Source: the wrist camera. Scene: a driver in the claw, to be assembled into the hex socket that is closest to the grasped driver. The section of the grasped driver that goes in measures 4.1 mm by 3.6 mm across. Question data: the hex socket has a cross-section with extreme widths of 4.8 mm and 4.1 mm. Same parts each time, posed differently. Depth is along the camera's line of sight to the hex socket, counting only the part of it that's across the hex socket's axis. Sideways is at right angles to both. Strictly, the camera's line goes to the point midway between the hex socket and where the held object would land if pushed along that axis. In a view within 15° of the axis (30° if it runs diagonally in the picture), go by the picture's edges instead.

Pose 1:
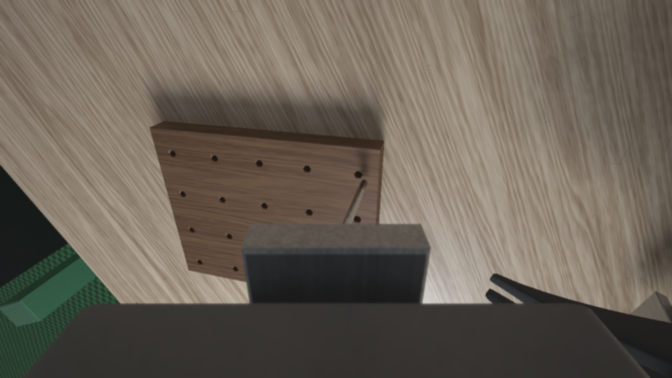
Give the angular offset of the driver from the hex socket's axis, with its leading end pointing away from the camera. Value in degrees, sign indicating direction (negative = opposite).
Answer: -2
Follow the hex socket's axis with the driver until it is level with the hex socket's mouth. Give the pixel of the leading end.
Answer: (365, 180)

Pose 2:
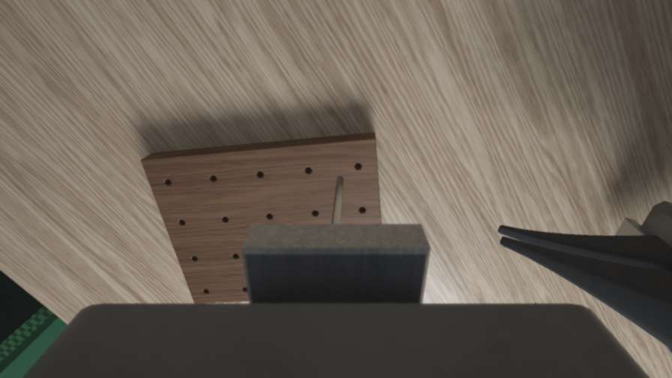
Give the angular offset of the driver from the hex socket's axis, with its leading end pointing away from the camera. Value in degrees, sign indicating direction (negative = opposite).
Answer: -6
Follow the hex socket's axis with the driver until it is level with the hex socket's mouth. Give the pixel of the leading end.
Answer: (341, 167)

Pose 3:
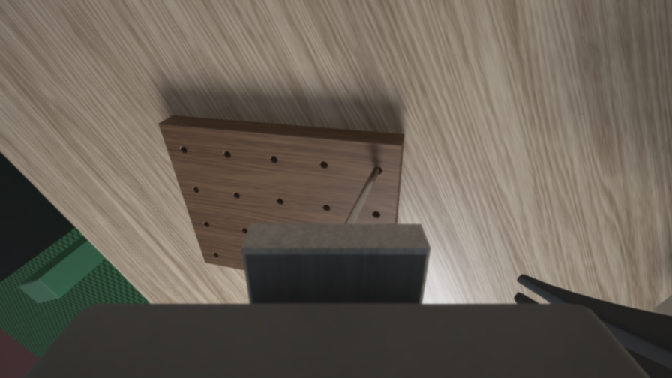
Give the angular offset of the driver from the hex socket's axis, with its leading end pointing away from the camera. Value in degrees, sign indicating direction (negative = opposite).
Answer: -6
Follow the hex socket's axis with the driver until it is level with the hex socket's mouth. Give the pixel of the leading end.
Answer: (376, 168)

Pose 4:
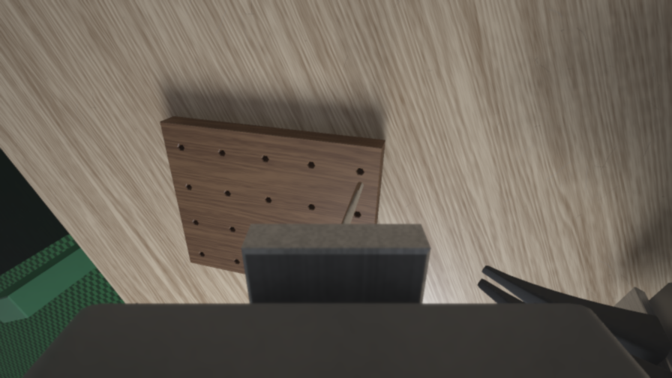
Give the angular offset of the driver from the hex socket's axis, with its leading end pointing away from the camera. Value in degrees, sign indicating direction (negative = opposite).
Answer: -2
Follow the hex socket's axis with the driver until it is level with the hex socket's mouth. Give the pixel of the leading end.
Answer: (364, 174)

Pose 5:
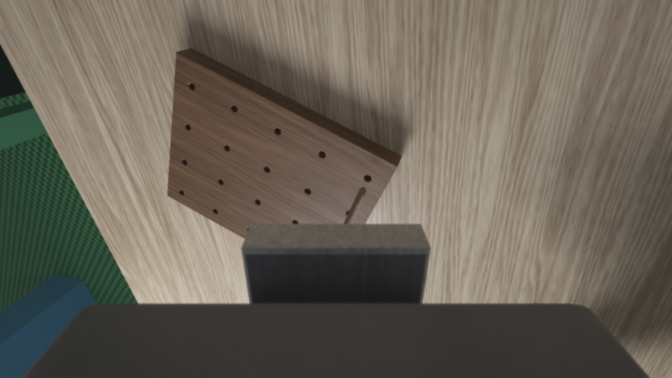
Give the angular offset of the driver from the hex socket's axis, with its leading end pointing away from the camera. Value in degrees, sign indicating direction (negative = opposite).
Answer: 6
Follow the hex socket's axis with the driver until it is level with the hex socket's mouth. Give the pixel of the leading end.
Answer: (368, 180)

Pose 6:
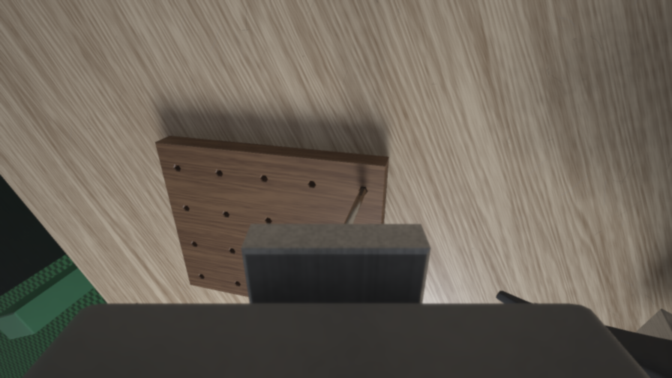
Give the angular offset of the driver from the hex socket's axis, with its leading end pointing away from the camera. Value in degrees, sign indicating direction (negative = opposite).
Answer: 0
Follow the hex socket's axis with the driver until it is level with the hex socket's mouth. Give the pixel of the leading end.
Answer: (363, 190)

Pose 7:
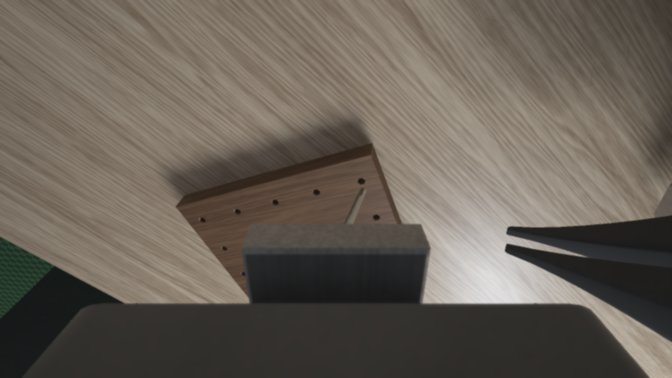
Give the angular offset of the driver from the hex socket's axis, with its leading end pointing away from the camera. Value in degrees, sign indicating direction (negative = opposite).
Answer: 9
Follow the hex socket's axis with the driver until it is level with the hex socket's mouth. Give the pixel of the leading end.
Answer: (365, 174)

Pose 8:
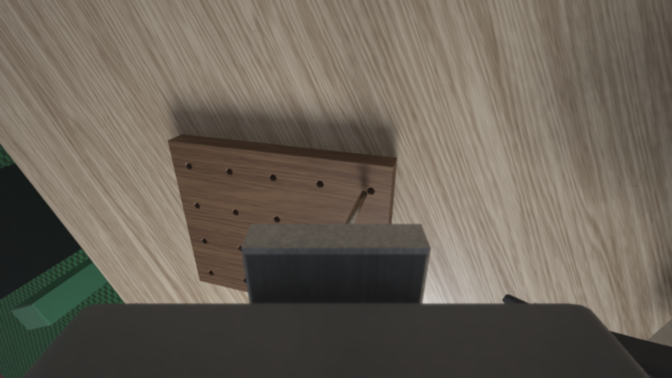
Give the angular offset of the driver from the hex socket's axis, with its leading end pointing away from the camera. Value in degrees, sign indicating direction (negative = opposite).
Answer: 2
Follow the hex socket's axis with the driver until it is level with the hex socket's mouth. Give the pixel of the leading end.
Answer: (364, 191)
